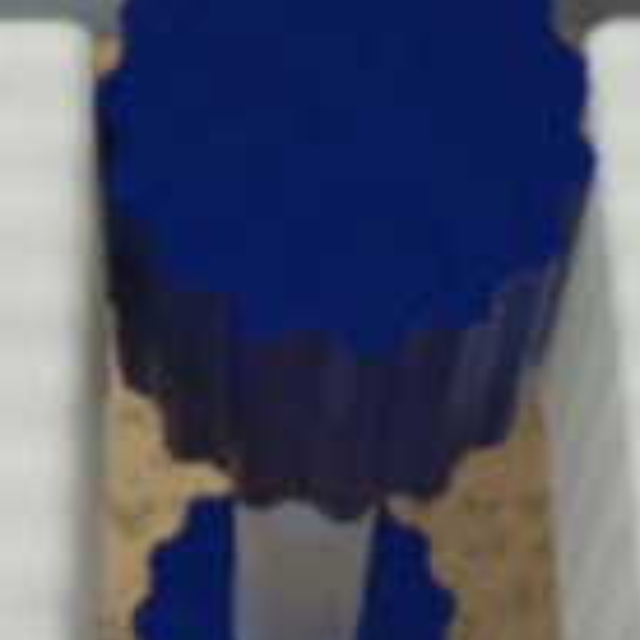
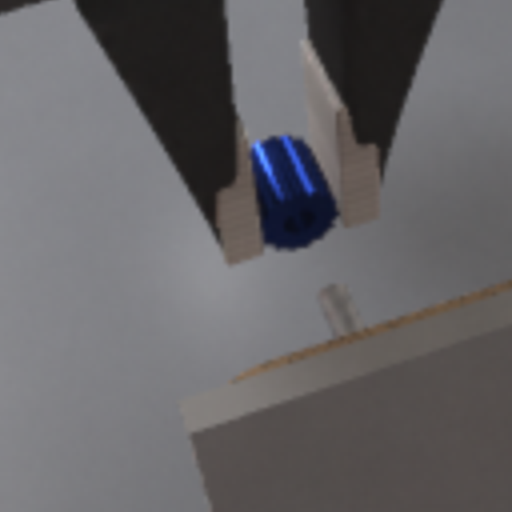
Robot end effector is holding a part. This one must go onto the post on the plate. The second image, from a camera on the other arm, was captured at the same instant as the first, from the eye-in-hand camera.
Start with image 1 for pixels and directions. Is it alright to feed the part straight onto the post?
Yes. It's lined up and straight, so guide it straight on.
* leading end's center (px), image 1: [327, 300]
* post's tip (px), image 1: [308, 467]
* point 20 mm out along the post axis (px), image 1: [327, 256]
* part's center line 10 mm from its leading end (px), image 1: [339, 170]
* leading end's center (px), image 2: [299, 222]
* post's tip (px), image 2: [332, 294]
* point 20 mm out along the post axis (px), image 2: [292, 208]
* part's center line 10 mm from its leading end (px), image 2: [281, 181]
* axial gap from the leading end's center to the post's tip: 16.6 mm
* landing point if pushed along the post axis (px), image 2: [332, 293]
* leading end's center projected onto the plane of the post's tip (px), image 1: [311, 469]
